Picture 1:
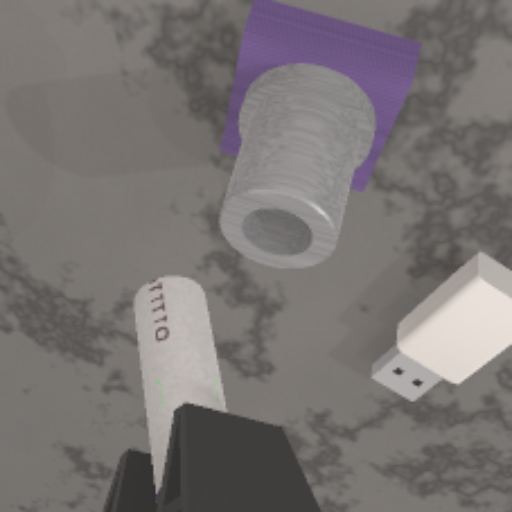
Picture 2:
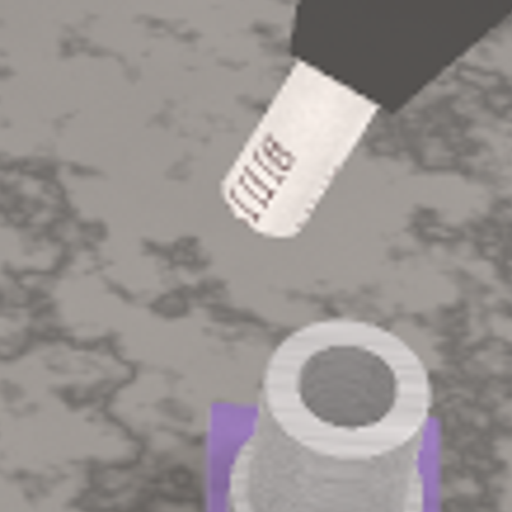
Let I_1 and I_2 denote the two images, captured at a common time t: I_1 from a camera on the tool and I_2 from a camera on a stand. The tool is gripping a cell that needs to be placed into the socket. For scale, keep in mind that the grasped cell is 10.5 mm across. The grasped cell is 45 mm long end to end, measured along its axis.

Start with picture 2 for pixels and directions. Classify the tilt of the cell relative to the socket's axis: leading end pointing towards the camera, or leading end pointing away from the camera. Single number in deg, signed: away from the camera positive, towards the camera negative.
-16
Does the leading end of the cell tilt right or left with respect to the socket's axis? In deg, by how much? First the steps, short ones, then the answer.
Leading end at [261, 206]
10 mm back along its center line: [299, 145]
If it were straight, that would be at [270, 153]
The difference has a component of 27.8 px right
At about 8.71 px/mm, that's 27.8 / 8.71 = 3.2 mm
Its tail end leans asin(3.2 / 10) = 19° that way, so its leading end points left
=> Left, 19°
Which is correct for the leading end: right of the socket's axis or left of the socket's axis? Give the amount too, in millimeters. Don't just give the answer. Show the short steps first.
Leading end at [261, 206], socket at [347, 386]
Gap along the axis ≈ 23.3 mm
Pushed straight in, it lands at [242, 323]
Its miss has a component of 114.3 px left
Scale that way ≈ 8.31 px/mm
Offset = 114.3 / 8.31 = 13.8 mm
=> Left, 13.8 mm
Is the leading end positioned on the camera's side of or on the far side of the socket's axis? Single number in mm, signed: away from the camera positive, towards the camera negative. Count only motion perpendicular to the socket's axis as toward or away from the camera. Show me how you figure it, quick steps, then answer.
Picture 2: leading end at [261, 206], socket at [347, 386]
Picture 1: leading end at [169, 300], socket at [276, 232]
Let g be the gap along the axis, d the offset away from picture 2's camera, and s the offset to the right in picture 2
s ≈ -13.8 mm
In picture 2 it looks 18.5 mm out along the axis: 0.58 g + 0.81 d + 0.02 s = 18.5
In picture 1 it looks 13.2 mm out along the axis: 0.79 g - 0.6 d + 0.1 s = 13.2
Solving: g = 23.4 mm, d = 6.5 mm
=> 6.5
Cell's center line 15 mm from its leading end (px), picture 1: [181, 380]
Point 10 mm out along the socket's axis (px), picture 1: [263, 281]
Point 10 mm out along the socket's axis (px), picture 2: [357, 337]
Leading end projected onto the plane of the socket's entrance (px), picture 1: [209, 179]
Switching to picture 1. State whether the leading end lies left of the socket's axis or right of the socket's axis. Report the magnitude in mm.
Left, 13.0 mm
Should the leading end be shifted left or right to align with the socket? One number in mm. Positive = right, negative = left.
13.0
